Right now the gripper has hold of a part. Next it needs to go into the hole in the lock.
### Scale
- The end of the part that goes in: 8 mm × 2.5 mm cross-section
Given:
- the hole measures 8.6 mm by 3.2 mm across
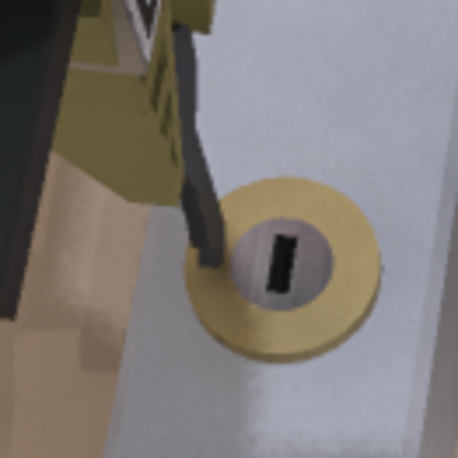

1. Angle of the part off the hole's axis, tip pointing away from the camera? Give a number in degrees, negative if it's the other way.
0
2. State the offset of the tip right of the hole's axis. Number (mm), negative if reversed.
-8.4
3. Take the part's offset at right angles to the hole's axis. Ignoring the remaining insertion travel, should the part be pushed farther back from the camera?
No.
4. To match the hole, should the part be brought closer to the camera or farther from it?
Closer
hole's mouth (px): (281, 264)
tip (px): (214, 257)
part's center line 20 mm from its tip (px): (191, 187)
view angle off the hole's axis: 27°
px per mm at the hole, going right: 7.5
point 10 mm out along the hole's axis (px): (272, 230)
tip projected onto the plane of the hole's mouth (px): (214, 258)
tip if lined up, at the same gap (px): (281, 263)
